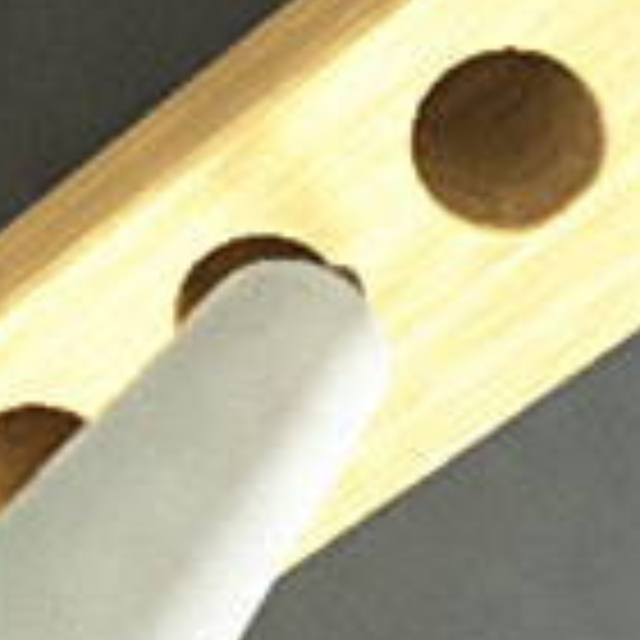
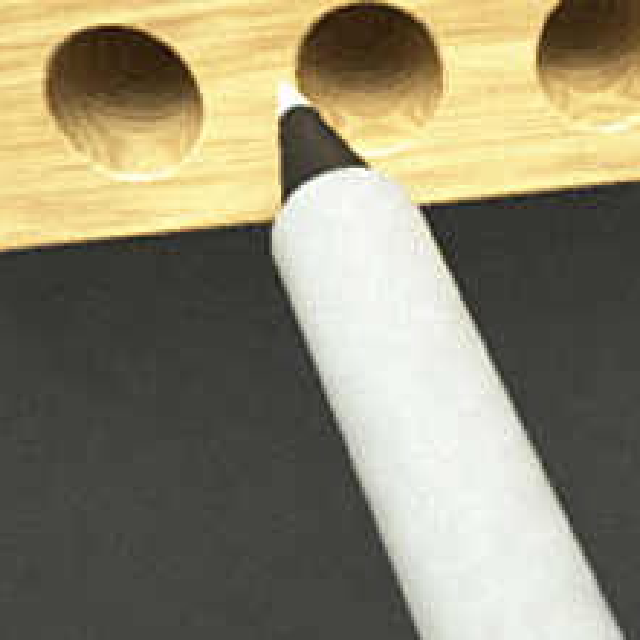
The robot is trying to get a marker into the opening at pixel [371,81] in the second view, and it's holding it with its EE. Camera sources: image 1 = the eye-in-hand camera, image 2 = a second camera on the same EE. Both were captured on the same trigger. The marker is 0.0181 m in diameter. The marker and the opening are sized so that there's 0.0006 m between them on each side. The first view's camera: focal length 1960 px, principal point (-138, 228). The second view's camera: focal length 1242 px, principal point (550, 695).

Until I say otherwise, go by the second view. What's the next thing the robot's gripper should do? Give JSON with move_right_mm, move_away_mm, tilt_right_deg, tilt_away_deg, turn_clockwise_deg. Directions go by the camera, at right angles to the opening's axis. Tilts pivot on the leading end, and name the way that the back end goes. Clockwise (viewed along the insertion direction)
{"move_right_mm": 11.2, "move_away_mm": 0.4, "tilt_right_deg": -12, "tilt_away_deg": -9, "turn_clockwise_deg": 0}
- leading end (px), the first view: (352, 270)
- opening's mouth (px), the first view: (261, 319)
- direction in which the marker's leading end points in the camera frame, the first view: [0.42, -0.25, 0.87]
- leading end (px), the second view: (284, 89)
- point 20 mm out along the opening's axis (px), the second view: (383, 160)
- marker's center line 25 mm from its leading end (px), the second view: (339, 216)
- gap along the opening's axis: 0.002 m
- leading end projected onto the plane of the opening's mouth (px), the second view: (283, 81)
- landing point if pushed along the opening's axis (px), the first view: (351, 265)
